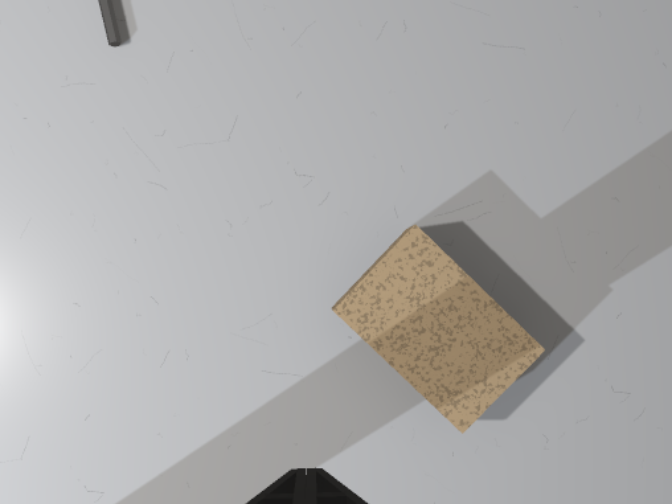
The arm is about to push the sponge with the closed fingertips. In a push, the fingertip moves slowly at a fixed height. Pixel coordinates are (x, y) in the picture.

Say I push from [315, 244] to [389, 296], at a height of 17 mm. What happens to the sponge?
It slides along with almost no turn.
